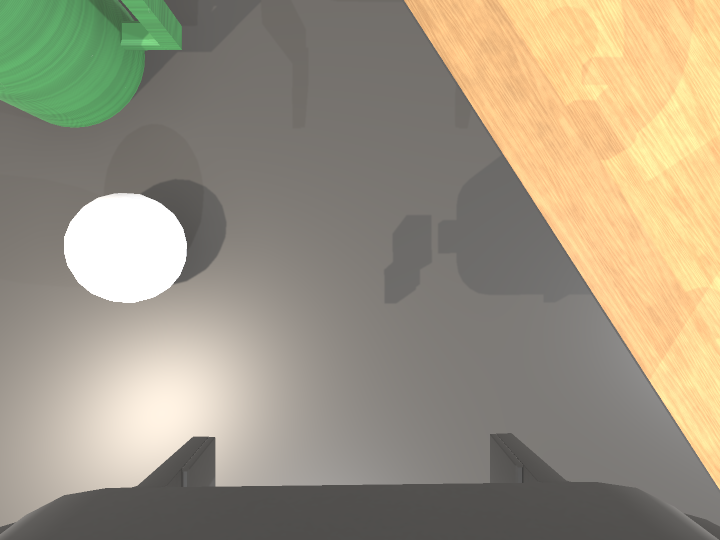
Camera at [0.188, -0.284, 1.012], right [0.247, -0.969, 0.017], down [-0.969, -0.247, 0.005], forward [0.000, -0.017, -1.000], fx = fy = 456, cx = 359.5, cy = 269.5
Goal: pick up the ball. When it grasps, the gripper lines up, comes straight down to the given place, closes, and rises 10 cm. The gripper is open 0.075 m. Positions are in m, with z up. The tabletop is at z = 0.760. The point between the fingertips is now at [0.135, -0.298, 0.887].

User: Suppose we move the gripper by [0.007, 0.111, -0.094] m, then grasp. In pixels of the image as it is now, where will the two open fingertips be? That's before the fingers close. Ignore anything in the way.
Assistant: [51, 311] and [210, 310]

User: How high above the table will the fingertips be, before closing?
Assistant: 0.033 m

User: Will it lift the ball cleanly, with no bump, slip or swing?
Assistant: No.
